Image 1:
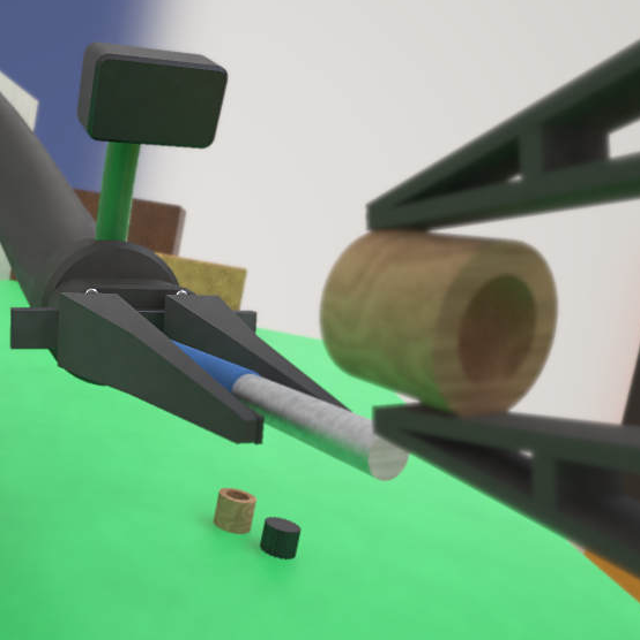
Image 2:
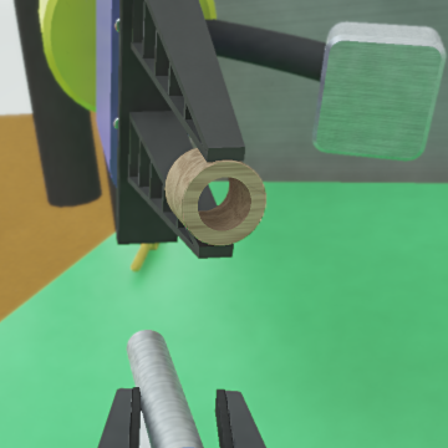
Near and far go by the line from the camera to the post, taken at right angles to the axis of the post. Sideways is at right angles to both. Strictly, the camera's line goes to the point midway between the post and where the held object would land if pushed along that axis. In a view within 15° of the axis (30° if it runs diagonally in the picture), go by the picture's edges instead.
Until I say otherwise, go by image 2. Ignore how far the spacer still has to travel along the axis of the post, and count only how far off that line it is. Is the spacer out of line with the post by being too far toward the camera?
Yes
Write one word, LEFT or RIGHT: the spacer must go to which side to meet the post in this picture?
LEFT
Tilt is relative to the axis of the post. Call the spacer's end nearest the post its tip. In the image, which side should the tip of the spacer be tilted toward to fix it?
Left
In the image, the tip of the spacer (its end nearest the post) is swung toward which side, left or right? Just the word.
right
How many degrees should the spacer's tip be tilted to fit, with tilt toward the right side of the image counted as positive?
-3°
